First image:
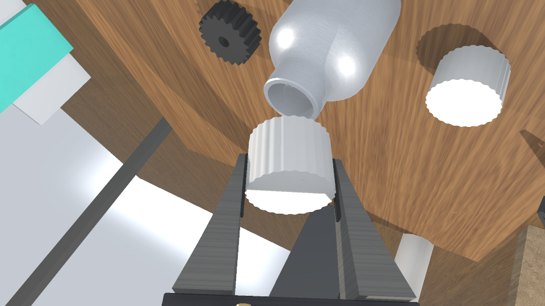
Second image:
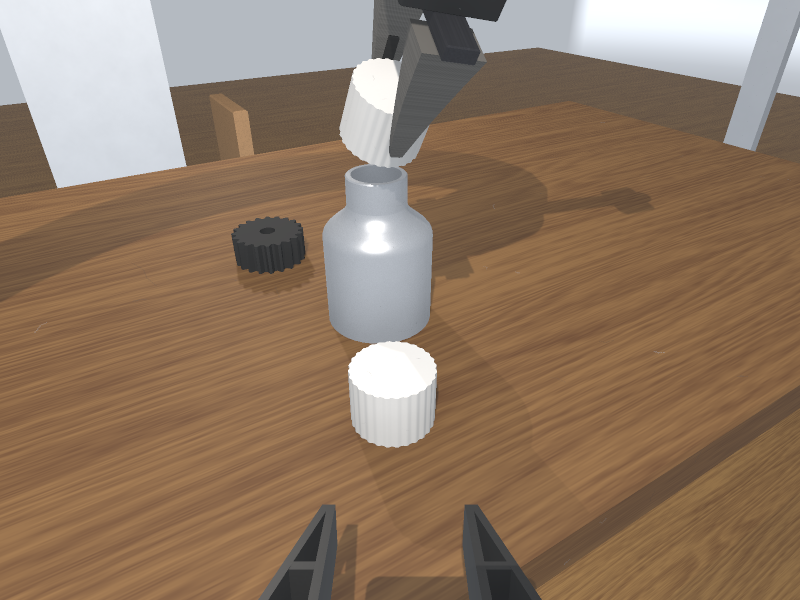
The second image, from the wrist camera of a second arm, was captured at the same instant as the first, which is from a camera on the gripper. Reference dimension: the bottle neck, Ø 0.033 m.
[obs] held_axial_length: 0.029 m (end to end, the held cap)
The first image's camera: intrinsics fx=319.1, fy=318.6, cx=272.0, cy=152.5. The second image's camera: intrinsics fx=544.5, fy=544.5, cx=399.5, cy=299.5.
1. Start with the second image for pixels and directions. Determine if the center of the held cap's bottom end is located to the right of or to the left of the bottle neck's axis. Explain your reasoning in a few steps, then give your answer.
Leading end at (379,137), bottle neck at (376,173)
Gap along the axis ≈ 21.7 mm
Pushed straight on, it lands at (380,180)
Its miss has a component of 4.3 px to the right
Scale that way ≈ 1.94 px/mm
Offset = 4.3 / 1.94 = 2.2 mm
=> right
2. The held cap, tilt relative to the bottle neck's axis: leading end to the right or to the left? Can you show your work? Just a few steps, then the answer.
Leading end at (379,137)
20 mm back along its center line: (390,104)
If it were straight, that would be at (378,94)
The difference has a component of 11.4 px to the right
At about 2.17 px/mm, that's 11.4 / 2.17 = 5.3 mm
Its back end leans asin(5.3 / 20) = 15° that way, so its leading end points to the left
=> left
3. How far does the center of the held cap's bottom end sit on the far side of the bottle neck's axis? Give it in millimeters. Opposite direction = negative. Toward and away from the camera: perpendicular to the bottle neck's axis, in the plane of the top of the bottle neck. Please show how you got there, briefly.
The second image: leading end at (379,137), bottle neck at (376,173)
The first image: leading end at (289,142), bottle neck at (290,102)
Let g be the gap along the axis, d the offset away from the second image's camera, and s the offset to the right in the second image
s ≈ 2.2 mm
In the second image it looks 16.9 mm out along the axis: 0.94 g + 0.34 d = 16.9
In the first image it looks 10.3 mm across the axis (right is positive): -1.0 d - 0.02 s = 10.3
Solving: g = 21.7 mm, d = -10.3 mm
=> -10.3
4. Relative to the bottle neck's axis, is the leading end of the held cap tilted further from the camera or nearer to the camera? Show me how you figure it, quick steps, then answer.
If it were straight, the held cap would be seen about 74° from end-on
It's seen about 51° from end-on
Its back end leans 74 - 51 = 23° nearer to the camera, so its leading end points further from the camera
=> further
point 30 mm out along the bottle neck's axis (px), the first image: (262,146)
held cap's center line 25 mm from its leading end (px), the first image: (290,186)
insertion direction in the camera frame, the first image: [0.47, -0.78, 0.41]
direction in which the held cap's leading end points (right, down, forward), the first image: [0.02, -0.81, 0.59]
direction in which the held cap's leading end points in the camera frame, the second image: [-0.28, 0.53, 0.80]
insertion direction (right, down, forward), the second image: [0.00, 0.84, 0.54]
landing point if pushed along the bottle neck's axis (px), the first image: (308,110)
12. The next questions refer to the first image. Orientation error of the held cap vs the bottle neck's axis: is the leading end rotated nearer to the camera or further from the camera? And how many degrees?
further, 16 deg
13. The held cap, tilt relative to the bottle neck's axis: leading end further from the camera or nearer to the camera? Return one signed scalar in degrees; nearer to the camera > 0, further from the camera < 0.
-16
